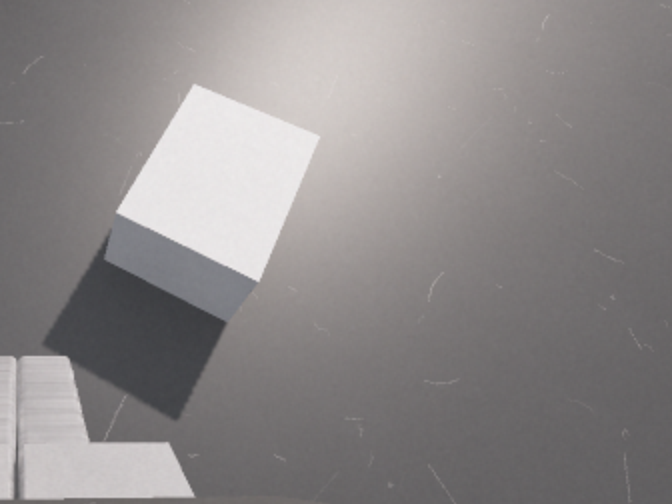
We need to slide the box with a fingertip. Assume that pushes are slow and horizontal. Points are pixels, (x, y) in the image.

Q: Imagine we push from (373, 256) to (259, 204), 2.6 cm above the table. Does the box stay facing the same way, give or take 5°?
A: Yes
